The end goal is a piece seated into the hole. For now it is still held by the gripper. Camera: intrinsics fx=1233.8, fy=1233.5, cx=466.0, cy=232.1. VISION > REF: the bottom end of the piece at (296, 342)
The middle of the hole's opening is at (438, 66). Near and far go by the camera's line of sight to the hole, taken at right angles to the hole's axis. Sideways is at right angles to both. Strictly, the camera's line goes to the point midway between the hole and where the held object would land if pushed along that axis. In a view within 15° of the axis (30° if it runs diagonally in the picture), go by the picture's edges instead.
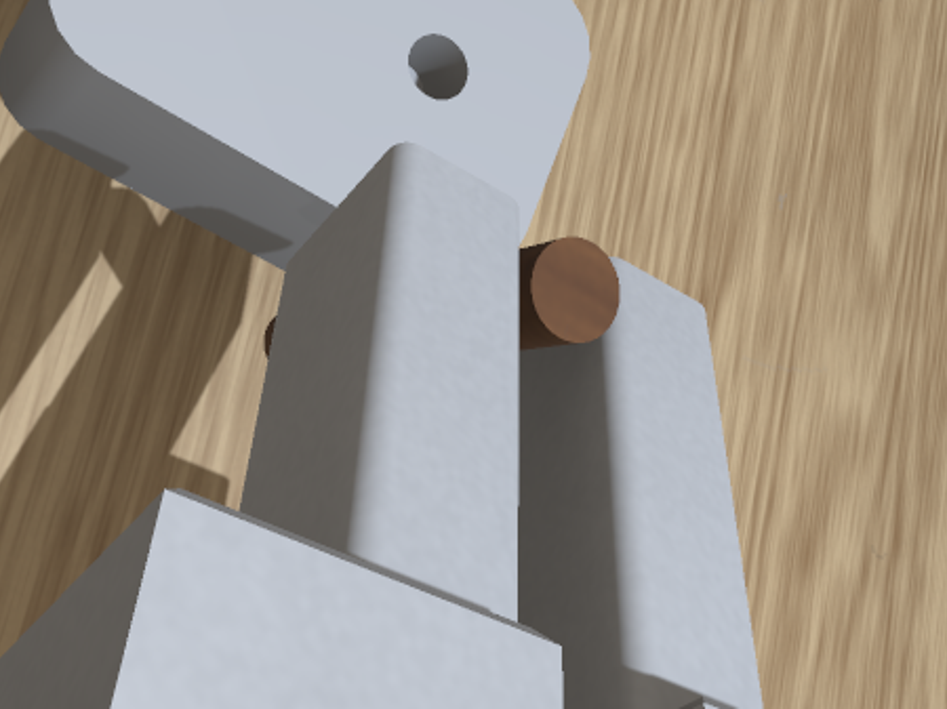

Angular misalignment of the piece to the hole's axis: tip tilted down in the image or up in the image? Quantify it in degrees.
0°
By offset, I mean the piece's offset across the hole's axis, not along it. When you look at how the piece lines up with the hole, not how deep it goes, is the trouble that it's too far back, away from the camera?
No
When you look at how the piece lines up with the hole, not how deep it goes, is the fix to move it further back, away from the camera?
Yes
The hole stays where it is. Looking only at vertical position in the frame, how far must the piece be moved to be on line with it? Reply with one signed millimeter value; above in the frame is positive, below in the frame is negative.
+21.3 mm
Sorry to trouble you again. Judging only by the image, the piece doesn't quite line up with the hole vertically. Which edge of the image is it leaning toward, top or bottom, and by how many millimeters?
Bottom, 21.3 mm
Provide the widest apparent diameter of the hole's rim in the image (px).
68 px
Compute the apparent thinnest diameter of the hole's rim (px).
57 px
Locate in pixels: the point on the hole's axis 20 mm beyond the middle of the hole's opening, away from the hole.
(533, 13)
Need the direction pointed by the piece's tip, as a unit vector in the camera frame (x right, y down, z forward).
[-0.49, 0.15, 0.86]
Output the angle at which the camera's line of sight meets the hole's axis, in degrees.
32°
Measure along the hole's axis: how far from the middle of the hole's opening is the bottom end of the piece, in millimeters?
1.3 mm
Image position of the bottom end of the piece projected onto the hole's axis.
(444, 63)
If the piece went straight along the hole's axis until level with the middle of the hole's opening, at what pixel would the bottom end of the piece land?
(292, 343)
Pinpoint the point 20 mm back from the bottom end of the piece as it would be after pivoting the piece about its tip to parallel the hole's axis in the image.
(382, 326)
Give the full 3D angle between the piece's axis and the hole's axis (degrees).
0°
